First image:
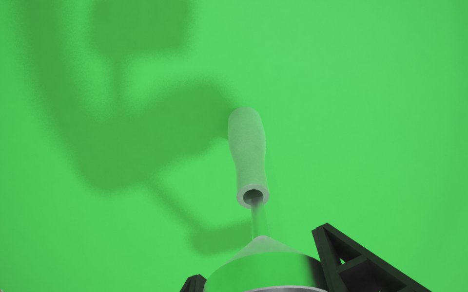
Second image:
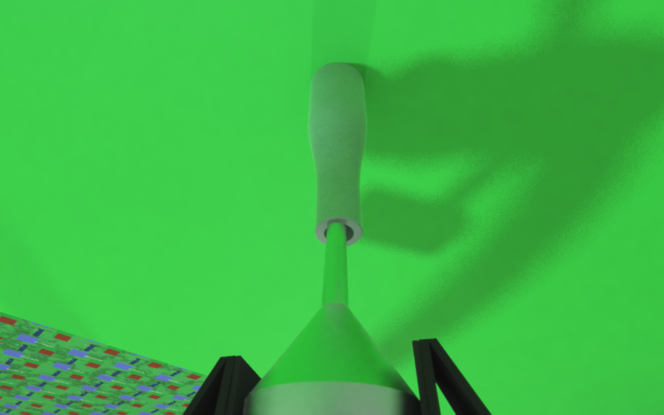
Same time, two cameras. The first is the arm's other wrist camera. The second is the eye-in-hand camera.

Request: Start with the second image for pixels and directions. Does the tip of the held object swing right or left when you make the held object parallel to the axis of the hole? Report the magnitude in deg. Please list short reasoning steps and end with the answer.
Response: Tip at (336, 228)
30 mm back along its center line: (334, 335)
If it were straight, that would be at (337, 331)
The difference has a component of 2.9 px left
At about 4.47 px/mm, that's 2.9 / 4.47 = 0.6 mm
Its tail end leans asin(0.6 / 30) = 1° that way, so its tip points right
So: left, 1°

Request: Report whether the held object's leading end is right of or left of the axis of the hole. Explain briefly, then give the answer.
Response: Tip at (336, 228), hole at (338, 233)
Gap along the axis ≈ 0.4 mm
Pushed straight in, it lands at (336, 227)
Its miss has a component of 2.4 px left
Scale that way ≈ 3.64 px/mm
Offset = 2.4 / 3.64 = 0.7 mm
So: left

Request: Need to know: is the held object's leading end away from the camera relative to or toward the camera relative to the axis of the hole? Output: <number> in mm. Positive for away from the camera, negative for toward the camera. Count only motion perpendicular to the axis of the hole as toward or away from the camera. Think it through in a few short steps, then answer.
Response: The second image: tip at (336, 228), hole at (338, 233)
The first image: tip at (256, 202), hole at (253, 197)
Let g be the gap along the axis, d the offset away from the second image's camera, and s the offset to the right in the second image
s ≈ -0.7 mm
In the second image it looks -1.5 mm out along the axis: 0.77 g + 0.64 d = -1.5
In the first image it looks 2.2 mm out along the axis: 0.64 g - 0.75 d + 0.19 s = 2.2
Solving: g = 0.4 mm, d = -2.8 mm
So: -2.8

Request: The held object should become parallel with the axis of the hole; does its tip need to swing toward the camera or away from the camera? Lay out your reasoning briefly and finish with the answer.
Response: Tip at (336, 228)
30 mm back along its center line: (334, 335)
If it were straight, that would be at (337, 331)
The difference has a component of 4.7 px away from the camera
At about 2.03 px/mm, that's 4.7 / 2.03 = 2.3 mm
Its tail end leans asin(2.3 / 30) = 4° that way, so its tip points toward the camera
So: away
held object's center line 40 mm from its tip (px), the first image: (266, 281)
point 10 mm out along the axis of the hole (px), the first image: (255, 214)
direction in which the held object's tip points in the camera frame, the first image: [0.00, -0.40, 0.92]
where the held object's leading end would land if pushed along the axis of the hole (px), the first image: (256, 201)

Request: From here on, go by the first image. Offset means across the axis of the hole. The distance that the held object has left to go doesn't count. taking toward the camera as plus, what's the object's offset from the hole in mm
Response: -2.5 mm

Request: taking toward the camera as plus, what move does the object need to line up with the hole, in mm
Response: +2.5 mm
